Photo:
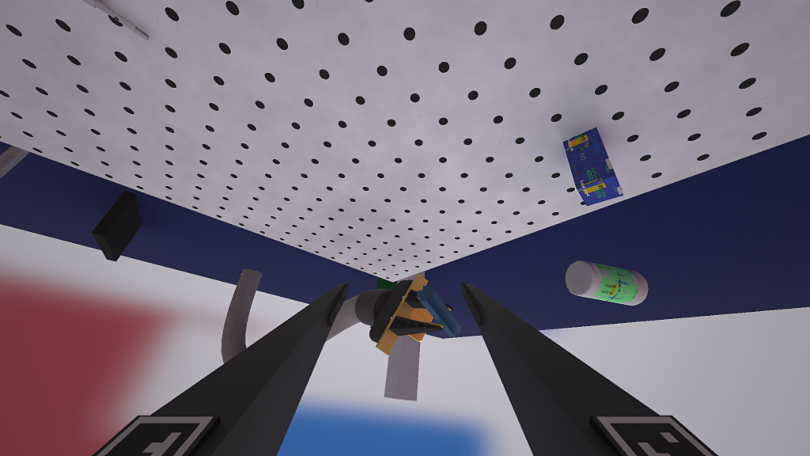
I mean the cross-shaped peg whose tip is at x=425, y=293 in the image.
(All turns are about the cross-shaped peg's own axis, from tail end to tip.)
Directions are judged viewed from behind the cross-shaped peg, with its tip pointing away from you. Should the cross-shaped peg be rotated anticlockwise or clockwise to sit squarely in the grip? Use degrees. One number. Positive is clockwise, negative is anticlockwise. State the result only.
-18

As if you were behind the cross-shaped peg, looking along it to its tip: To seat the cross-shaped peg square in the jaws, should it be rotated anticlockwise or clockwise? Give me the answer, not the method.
anticlockwise
